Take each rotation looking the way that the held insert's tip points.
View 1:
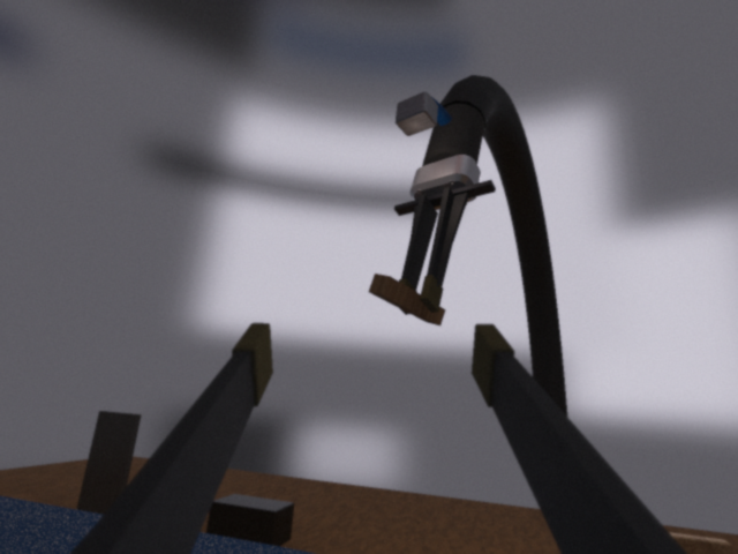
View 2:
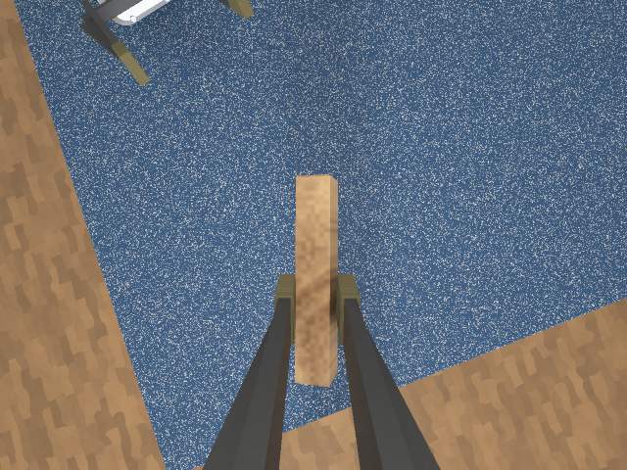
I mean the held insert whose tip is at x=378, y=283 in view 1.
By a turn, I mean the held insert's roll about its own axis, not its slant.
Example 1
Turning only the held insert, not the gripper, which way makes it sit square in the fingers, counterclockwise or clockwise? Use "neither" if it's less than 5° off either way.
clockwise
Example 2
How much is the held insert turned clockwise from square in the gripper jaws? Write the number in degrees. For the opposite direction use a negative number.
-16
